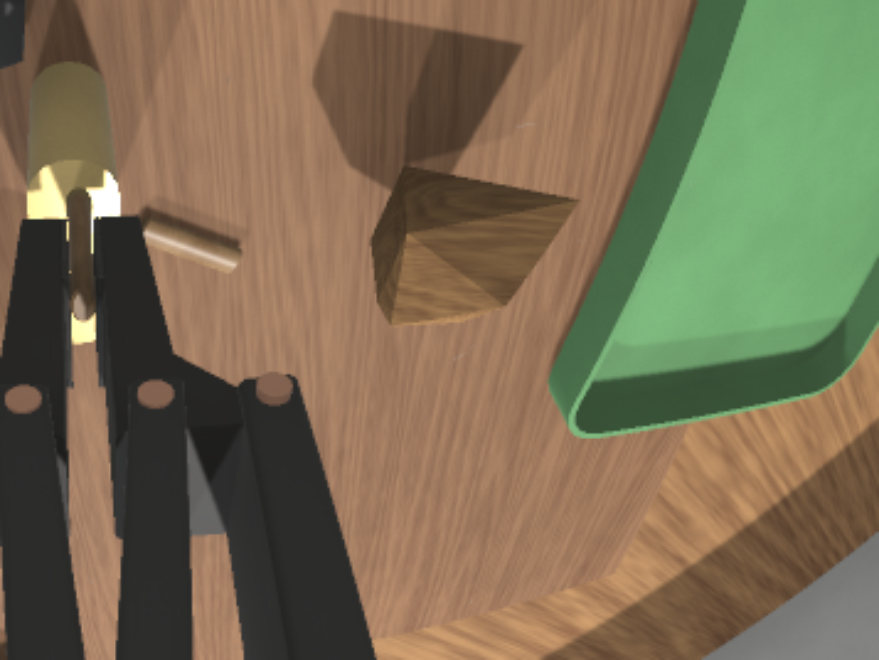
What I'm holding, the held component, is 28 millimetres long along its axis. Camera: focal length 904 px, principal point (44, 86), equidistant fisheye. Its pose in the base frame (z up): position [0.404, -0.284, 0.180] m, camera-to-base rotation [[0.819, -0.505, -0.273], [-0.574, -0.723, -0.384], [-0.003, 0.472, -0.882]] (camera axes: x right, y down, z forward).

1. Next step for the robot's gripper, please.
It's lined up and straight, so push it straight in.

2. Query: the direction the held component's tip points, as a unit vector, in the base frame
[0.00, 0.00, -1.00]

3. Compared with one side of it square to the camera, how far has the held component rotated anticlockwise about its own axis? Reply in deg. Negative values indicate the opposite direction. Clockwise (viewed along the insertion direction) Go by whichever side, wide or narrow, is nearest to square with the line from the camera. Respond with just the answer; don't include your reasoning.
-1

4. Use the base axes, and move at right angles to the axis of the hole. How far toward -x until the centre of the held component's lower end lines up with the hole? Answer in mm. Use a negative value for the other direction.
-0.2

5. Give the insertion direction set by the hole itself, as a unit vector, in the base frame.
[0.00, 0.00, -1.00]

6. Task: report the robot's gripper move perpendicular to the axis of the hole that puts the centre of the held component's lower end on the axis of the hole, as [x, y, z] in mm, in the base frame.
[0.2, 0.3, 0.0]
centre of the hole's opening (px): (78, 206)
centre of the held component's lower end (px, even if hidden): (79, 208)
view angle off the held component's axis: 36°

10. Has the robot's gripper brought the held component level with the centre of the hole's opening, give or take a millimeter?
yes
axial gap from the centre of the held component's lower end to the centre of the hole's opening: 0.2 mm
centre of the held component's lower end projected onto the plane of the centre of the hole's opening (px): (79, 208)
